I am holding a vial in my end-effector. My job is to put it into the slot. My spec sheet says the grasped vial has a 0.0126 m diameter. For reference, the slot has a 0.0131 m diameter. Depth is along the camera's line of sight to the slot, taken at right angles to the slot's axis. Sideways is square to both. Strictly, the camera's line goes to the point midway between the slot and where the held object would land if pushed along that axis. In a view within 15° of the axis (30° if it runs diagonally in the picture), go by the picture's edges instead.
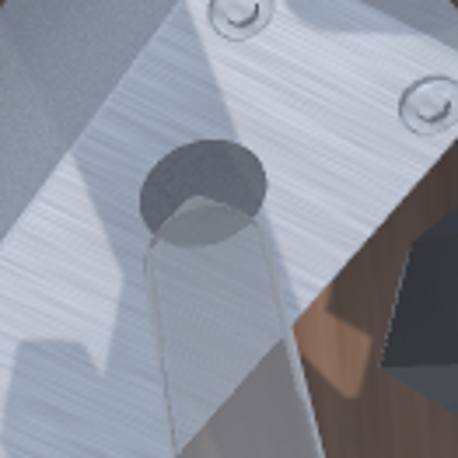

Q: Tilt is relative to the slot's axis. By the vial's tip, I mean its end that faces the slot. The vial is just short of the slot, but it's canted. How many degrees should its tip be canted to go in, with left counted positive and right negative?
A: +5°

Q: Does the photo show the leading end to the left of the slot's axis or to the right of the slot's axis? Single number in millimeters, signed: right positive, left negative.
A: -1.1

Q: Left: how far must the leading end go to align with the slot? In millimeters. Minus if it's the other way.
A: -1.1

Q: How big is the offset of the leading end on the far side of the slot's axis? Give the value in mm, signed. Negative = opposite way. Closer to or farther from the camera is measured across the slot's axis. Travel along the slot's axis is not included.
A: 1.3
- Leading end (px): [197, 209]
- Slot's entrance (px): [202, 194]
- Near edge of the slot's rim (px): [182, 145]
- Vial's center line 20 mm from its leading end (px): [215, 302]

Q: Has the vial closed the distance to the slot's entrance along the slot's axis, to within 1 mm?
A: Yes
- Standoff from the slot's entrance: 0.3 mm
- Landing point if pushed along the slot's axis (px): [196, 207]
